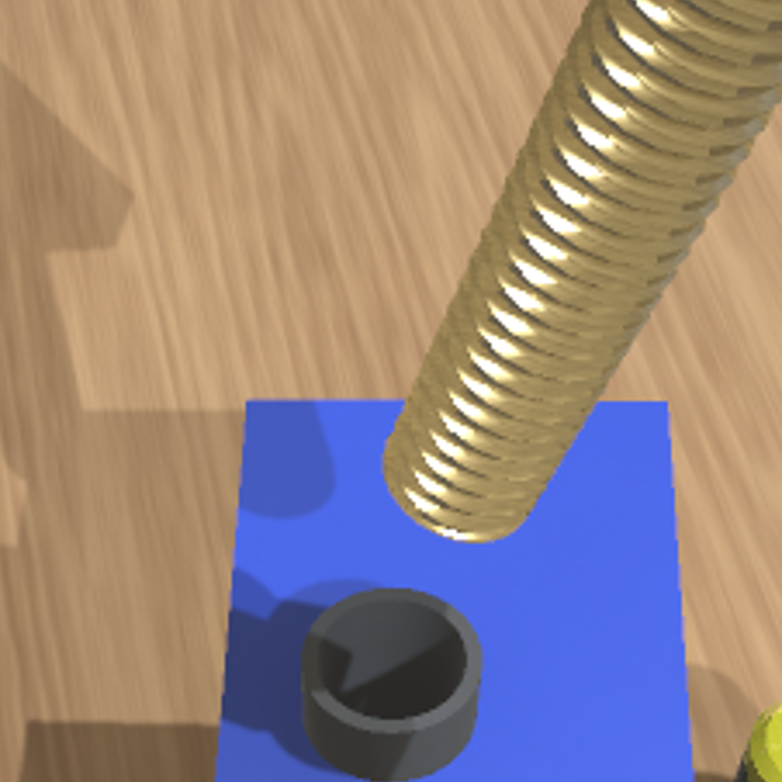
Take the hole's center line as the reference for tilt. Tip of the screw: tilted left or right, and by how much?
Left by 17°
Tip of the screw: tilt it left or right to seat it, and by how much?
Right by 17°
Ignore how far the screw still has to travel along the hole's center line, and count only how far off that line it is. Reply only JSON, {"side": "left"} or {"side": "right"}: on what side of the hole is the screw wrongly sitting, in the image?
{"side": "right"}
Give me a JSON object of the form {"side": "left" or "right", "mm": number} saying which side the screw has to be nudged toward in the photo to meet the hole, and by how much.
{"side": "left", "mm": 5.5}
